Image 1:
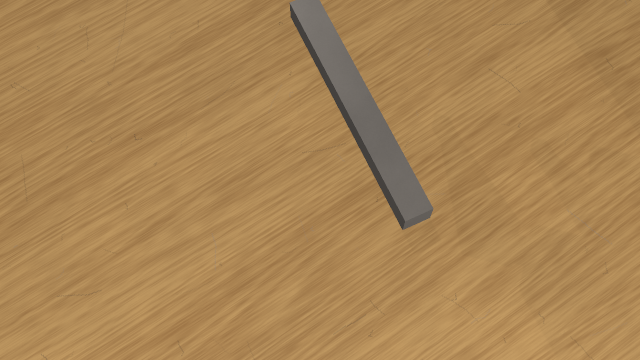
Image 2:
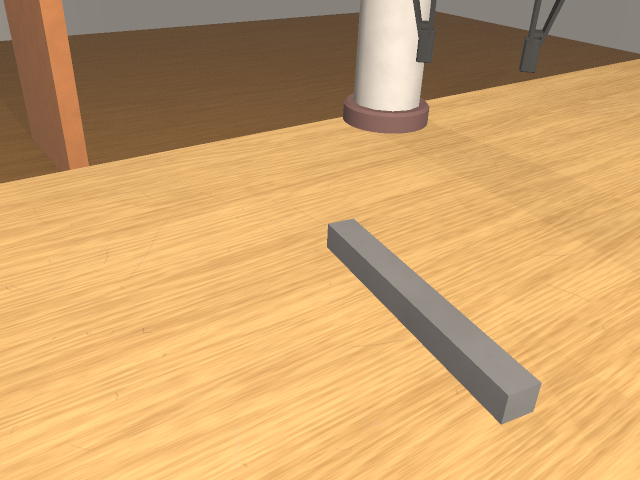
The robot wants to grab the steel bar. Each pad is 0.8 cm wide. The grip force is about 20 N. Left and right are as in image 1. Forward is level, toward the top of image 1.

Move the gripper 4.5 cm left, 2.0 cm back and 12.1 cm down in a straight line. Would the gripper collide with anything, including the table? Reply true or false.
true
